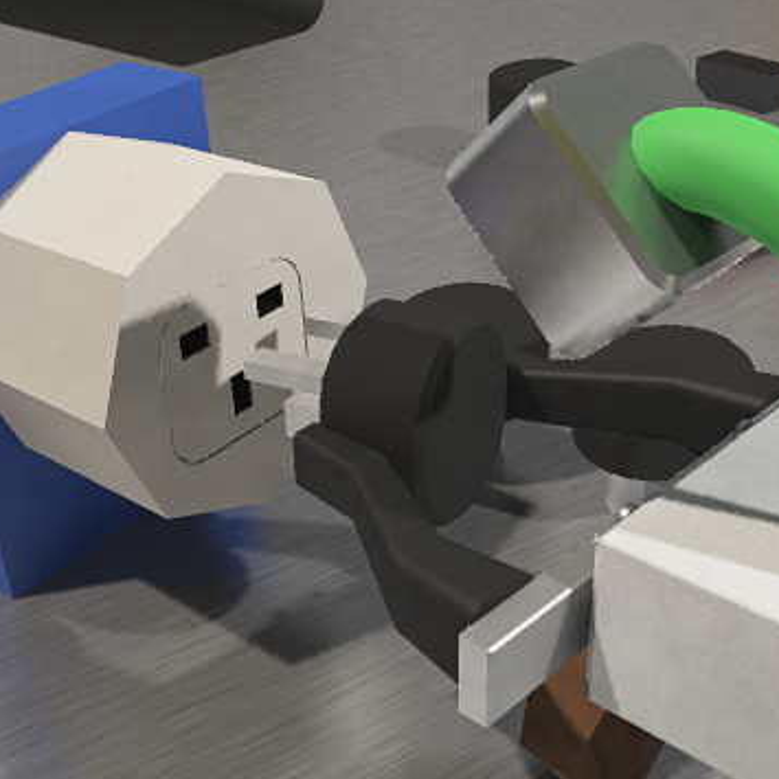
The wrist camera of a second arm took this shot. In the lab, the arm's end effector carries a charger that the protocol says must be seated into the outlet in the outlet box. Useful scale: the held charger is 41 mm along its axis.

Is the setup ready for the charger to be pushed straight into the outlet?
Not yet. Tilt the charger's back end 7° down in the image and 8° closer to the camera, pivoting on its leading end. Turn it 2° counterclockwise, as seen from its back end. Move the charger 1 mm up in the image and 1 mm closer to the camera. Then slide it straight in.

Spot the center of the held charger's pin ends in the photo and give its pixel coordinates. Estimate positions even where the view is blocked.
x=285, y=382

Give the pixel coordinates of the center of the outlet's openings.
x=238, y=360

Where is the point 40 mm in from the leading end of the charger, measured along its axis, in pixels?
x=462, y=421

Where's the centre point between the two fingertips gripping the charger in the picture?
x=390, y=408

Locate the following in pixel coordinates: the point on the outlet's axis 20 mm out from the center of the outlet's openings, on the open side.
x=308, y=387

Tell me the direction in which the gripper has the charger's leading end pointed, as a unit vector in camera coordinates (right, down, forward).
[-0.84, -0.20, 0.51]

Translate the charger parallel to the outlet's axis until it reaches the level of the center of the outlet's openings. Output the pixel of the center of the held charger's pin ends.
x=239, y=364

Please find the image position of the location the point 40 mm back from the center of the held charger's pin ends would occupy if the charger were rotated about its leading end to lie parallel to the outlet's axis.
x=442, y=442
